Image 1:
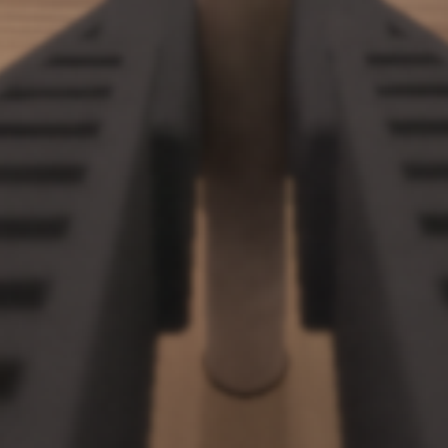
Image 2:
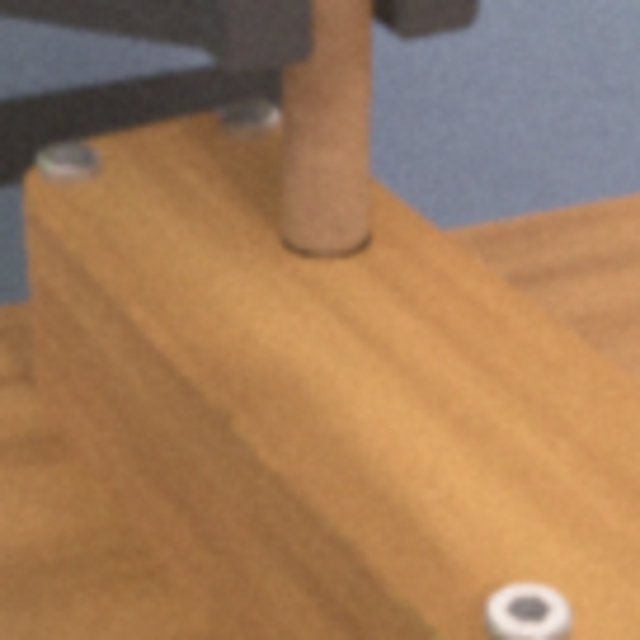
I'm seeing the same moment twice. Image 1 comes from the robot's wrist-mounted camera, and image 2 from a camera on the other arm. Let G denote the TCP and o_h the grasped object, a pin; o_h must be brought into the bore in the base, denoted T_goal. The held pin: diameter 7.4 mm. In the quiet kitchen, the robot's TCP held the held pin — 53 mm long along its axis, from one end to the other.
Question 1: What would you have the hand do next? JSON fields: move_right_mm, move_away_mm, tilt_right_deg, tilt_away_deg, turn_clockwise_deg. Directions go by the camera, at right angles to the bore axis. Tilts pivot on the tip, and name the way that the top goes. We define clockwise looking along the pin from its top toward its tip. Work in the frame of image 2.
{"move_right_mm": 0.0, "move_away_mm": -0.1, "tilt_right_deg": 0, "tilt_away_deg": 0, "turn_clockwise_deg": 0}
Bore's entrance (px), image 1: (245, 360)
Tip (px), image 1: (245, 359)
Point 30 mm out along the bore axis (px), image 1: (244, 66)
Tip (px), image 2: (325, 235)
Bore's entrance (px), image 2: (325, 237)
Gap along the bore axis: 0.2 mm
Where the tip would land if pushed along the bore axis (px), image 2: (325, 236)
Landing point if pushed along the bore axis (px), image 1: (245, 361)
